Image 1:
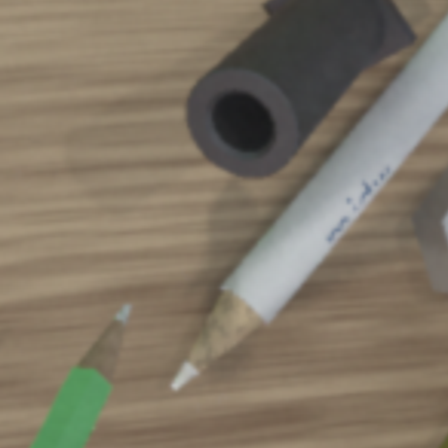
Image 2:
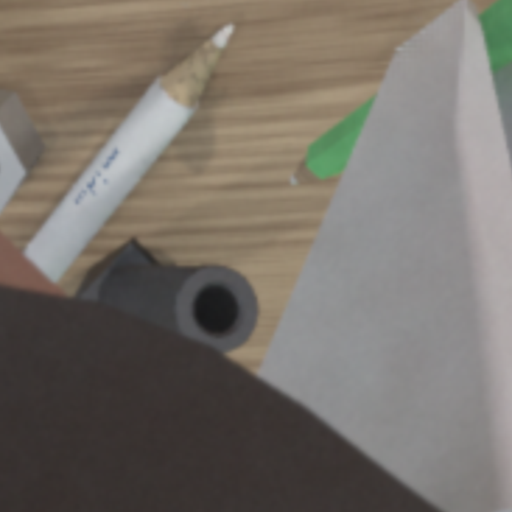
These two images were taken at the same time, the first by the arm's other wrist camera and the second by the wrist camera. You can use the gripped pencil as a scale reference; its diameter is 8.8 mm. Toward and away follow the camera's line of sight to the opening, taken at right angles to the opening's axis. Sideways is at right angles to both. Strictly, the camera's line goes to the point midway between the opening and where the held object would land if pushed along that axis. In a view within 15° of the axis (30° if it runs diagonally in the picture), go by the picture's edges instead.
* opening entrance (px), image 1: (240, 125)
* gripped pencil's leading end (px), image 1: (127, 305)
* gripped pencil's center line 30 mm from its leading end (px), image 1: (68, 426)
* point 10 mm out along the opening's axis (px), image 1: (219, 147)
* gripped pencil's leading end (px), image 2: (291, 181)
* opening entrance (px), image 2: (218, 309)
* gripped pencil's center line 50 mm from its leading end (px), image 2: (382, 118)
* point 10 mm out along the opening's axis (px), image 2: (236, 311)
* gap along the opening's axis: 23.9 mm
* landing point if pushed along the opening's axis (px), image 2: (245, 189)
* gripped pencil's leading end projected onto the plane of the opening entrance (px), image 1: (182, 244)
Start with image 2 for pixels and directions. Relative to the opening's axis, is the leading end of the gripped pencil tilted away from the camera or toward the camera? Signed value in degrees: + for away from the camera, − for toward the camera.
+8
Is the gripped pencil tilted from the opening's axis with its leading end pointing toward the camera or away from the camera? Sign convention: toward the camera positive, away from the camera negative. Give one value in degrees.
-8
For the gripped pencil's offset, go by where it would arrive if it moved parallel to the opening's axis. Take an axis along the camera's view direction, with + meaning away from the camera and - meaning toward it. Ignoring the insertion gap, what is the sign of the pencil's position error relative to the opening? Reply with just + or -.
+
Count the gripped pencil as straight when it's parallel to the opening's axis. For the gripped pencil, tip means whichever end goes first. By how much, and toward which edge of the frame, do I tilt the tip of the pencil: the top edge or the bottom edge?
9° toward the top edge
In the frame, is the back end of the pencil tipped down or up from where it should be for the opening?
up
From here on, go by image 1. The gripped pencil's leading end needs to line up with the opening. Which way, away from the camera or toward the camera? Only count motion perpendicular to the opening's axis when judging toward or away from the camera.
toward
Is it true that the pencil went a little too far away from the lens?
Yes
